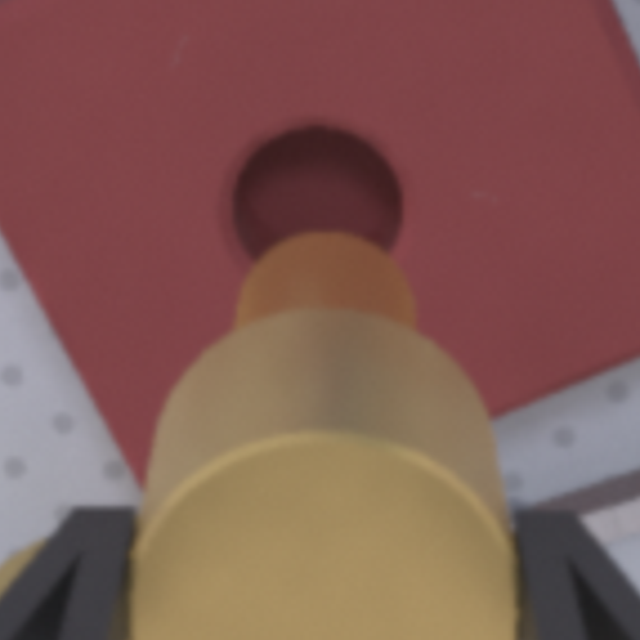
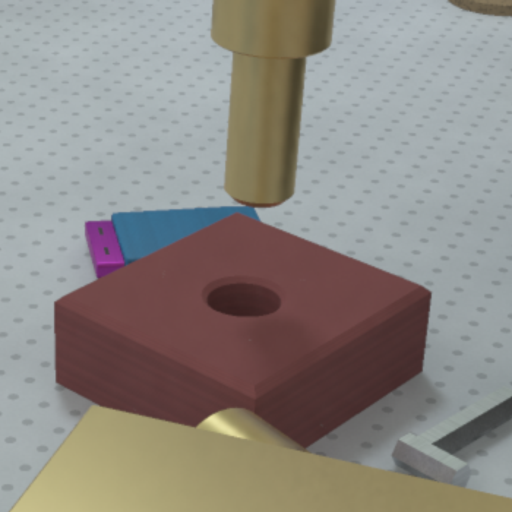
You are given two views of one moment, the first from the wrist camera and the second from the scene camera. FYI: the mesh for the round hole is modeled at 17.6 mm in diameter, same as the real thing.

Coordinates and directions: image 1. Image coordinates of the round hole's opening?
[317, 213]
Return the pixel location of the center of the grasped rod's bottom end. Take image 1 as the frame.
[326, 309]
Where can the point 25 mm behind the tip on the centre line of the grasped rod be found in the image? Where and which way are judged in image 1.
[325, 410]
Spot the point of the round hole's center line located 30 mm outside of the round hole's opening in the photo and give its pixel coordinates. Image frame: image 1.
[303, 315]
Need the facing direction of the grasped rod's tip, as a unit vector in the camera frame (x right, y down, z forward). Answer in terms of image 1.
[0.00, -0.32, 0.95]
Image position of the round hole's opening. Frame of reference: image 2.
[244, 295]
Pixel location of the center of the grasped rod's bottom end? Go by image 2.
[258, 197]
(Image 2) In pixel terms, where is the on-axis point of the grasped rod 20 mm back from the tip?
[265, 114]
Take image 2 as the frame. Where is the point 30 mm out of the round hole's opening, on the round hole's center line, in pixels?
[250, 179]
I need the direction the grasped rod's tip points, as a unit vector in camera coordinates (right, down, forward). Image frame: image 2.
[-0.04, 0.87, 0.48]
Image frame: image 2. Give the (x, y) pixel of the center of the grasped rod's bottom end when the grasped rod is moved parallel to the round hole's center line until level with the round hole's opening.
[253, 296]
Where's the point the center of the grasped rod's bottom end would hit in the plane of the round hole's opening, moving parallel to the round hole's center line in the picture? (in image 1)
[335, 222]
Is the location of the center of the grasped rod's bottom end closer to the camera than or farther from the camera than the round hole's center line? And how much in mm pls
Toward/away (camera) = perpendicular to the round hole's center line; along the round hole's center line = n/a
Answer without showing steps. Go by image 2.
0.1 mm closer
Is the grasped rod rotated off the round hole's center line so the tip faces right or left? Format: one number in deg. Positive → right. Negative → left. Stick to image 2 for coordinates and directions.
-1
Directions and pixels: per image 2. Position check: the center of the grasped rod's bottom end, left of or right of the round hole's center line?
Right
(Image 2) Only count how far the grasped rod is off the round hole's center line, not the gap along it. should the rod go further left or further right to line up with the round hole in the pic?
further left
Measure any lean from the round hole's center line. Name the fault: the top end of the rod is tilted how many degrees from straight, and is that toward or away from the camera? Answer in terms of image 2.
2 degrees away from the camera
